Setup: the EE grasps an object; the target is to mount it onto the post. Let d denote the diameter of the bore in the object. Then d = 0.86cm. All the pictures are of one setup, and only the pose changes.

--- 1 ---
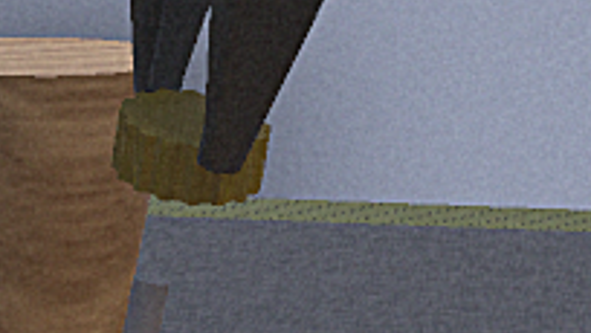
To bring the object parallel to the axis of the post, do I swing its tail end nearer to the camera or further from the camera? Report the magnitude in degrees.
further, 10°

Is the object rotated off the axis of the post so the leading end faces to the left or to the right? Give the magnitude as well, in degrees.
right, 2°

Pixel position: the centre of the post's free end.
(151, 278)

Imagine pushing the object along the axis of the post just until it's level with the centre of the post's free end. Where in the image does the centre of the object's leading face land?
(165, 279)

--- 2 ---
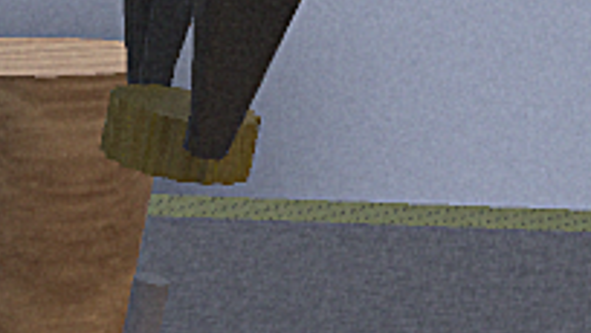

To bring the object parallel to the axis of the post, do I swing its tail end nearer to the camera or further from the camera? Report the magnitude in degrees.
0°

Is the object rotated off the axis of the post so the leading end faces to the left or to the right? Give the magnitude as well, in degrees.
0°

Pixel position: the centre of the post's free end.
(151, 278)

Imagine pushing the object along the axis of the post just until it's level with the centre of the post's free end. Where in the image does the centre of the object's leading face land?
(151, 278)

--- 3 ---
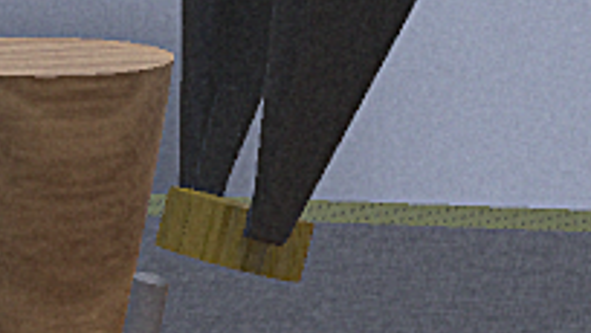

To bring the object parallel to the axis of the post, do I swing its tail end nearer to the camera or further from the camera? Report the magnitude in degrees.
nearer, 12°

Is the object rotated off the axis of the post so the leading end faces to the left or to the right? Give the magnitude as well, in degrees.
left, 3°

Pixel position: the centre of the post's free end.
(151, 278)

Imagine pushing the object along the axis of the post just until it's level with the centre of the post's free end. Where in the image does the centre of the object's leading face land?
(222, 285)
